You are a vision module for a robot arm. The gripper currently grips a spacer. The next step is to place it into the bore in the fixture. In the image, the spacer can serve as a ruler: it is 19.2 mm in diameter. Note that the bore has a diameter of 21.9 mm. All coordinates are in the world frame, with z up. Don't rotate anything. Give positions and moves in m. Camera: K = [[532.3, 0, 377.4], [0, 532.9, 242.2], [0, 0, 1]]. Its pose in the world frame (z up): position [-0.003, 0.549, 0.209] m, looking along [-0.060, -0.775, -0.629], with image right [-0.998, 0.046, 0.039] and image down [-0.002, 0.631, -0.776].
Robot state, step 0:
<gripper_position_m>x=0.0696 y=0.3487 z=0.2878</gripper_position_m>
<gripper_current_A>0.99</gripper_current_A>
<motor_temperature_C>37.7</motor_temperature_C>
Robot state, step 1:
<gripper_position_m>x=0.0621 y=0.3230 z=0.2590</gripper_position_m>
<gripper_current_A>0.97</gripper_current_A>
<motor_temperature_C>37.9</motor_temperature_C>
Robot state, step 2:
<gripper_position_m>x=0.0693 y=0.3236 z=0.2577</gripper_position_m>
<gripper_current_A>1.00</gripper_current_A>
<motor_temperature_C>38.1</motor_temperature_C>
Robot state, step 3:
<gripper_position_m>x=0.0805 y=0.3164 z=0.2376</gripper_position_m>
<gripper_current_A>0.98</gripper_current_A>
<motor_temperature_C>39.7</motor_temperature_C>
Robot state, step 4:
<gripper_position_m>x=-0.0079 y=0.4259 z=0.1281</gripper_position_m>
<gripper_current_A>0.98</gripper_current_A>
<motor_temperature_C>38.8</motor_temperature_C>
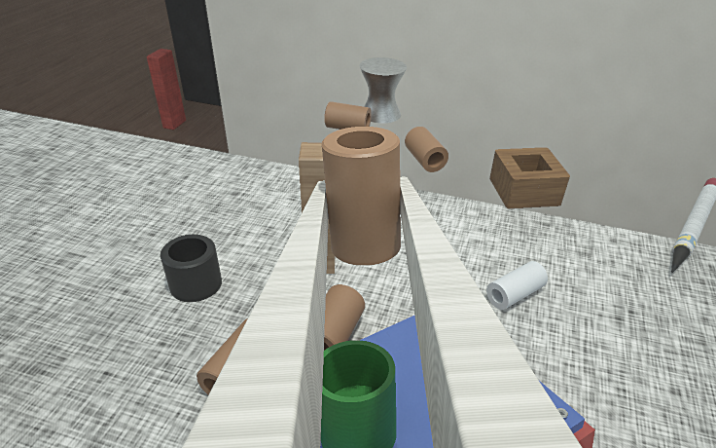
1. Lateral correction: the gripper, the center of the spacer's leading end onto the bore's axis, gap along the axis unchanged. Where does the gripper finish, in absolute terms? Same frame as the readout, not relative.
x=-0.0021 y=0.4323 z=0.1285
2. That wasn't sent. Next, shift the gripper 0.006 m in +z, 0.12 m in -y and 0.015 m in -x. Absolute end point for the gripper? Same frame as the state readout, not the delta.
x=-0.0229 y=0.3059 z=0.1341
